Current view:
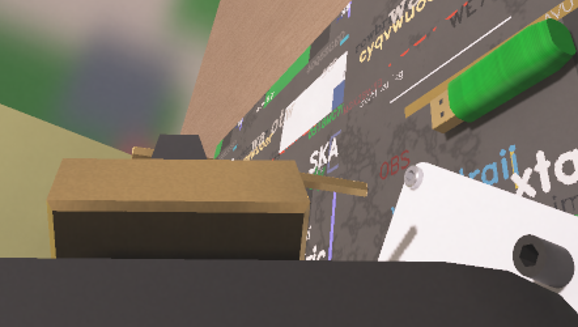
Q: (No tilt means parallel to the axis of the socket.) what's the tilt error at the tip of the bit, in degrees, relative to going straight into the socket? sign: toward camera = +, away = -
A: +4.4°
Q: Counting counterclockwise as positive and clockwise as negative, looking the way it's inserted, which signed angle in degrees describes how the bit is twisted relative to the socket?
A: -23.1°
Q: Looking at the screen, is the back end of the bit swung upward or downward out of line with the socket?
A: downward
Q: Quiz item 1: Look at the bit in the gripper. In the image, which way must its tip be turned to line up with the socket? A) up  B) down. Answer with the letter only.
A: B
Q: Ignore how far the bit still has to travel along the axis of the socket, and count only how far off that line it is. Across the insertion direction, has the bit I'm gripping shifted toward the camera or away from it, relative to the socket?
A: It has shifted away from the camera.
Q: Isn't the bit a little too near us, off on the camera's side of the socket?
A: No
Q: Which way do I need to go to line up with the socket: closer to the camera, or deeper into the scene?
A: Closer to the camera.
